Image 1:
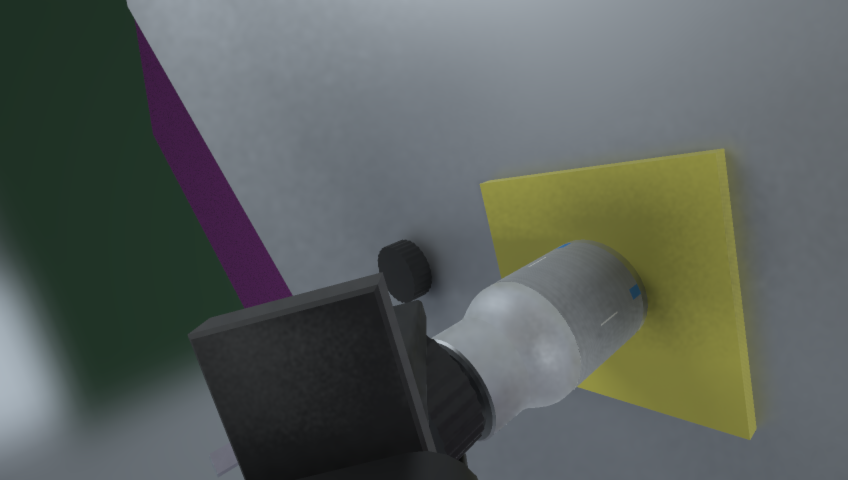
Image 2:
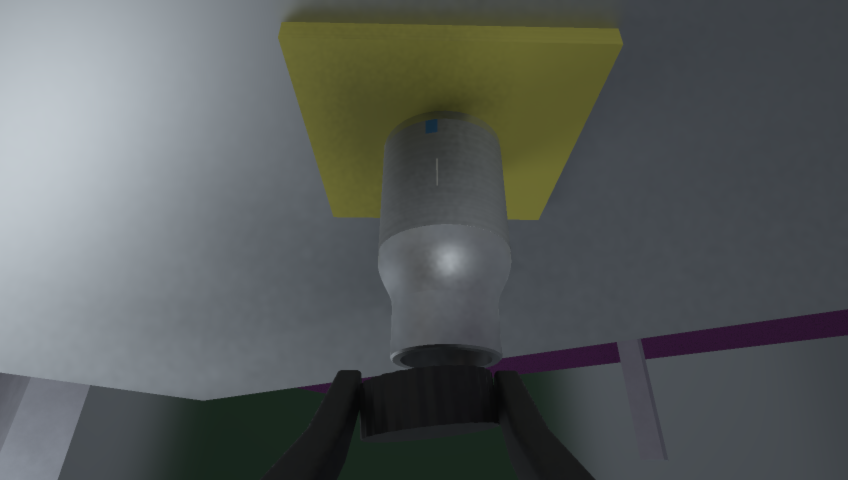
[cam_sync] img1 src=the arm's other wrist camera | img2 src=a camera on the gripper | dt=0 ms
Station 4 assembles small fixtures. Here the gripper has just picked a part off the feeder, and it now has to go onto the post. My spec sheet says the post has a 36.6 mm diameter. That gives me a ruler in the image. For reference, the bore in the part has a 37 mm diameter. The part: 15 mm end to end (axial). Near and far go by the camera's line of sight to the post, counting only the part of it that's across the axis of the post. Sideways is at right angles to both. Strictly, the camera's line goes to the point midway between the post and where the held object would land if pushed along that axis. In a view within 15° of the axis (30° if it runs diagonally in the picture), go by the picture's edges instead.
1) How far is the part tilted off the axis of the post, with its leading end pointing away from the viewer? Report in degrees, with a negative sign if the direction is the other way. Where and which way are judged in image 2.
0
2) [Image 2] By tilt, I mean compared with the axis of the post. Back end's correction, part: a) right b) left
b
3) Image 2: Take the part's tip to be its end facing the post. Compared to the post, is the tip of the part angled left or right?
Left.
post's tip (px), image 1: (452, 391)
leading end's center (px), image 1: (433, 383)
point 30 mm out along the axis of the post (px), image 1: (378, 443)
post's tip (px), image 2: (446, 360)
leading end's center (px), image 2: (425, 381)
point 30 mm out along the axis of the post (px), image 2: (447, 463)
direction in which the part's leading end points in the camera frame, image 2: [-0.10, -0.88, 0.47]
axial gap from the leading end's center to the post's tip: 6.6 mm
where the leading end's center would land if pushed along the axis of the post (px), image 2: (425, 360)
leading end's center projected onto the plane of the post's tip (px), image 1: (448, 373)
